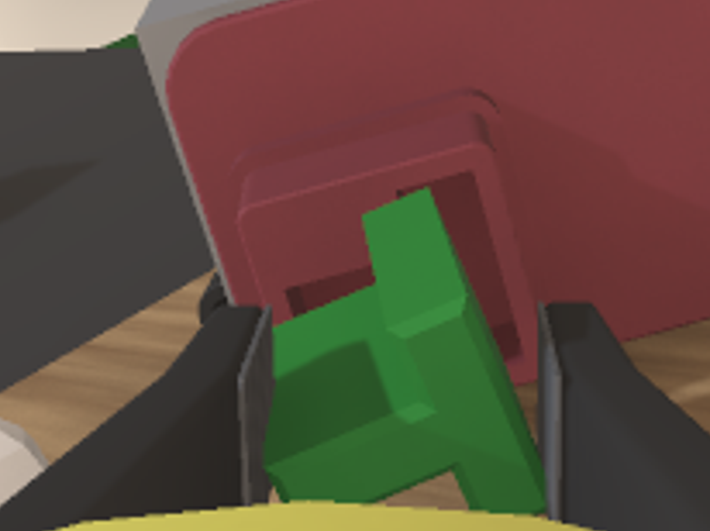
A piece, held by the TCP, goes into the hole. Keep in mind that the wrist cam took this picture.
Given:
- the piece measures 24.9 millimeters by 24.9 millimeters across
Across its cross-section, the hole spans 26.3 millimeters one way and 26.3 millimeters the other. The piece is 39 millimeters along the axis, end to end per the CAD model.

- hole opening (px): (397, 296)
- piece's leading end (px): (370, 317)
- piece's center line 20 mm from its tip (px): (383, 382)
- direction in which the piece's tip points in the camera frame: [-0.12, -0.35, 0.93]
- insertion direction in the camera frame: [-0.07, -0.36, 0.93]
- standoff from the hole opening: 8.3 mm
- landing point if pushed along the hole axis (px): (370, 292)
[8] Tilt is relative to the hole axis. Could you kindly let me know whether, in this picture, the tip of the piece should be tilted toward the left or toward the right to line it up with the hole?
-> The tip should be tilted toward the right.
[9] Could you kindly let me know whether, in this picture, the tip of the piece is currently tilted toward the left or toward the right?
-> The tip is tilted toward the left.
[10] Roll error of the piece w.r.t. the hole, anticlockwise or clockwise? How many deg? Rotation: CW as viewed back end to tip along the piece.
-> 7.1° anticlockwise
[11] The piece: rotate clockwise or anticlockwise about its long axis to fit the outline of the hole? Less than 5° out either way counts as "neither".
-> clockwise
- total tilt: 3.4°
